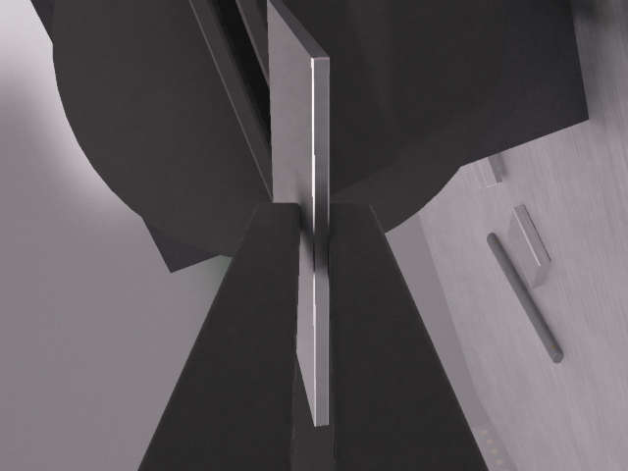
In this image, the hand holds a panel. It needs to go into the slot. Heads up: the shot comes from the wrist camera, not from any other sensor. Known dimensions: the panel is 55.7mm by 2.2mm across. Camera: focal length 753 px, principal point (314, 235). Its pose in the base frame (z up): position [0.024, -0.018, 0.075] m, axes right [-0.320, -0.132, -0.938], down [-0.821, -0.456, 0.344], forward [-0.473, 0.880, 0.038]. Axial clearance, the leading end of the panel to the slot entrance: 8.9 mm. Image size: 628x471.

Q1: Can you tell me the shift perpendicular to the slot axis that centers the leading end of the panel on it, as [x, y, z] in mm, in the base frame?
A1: [6.2, 0.0, 0.2]

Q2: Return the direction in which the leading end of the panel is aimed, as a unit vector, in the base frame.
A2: [-0.03, 1.00, 0.04]

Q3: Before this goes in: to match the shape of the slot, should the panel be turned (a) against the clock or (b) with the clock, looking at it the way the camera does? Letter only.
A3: a

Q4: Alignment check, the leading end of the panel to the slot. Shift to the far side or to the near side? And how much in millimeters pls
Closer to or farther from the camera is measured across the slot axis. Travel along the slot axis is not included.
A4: 6.2 mm to the near side

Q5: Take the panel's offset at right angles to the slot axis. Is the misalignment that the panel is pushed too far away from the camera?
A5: Yes

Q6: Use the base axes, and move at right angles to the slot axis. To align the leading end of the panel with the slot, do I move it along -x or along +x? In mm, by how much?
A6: 6.2 mm +x

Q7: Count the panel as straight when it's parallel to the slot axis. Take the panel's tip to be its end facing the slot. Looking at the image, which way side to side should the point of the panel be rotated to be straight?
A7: Right

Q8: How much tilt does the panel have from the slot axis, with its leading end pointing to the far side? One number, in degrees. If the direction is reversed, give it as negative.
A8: 2

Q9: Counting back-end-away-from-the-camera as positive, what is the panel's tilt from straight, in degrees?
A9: -2 degrees

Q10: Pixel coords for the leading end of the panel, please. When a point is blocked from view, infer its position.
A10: (276, 141)

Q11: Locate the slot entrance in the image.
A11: (261, 100)

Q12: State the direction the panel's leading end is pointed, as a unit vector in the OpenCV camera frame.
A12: [-0.16, -0.42, 0.90]

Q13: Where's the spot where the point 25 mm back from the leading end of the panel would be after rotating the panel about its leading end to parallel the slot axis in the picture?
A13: (289, 192)

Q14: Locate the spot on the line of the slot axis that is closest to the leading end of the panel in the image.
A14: (265, 114)

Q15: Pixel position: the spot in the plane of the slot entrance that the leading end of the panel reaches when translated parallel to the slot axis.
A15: (273, 127)
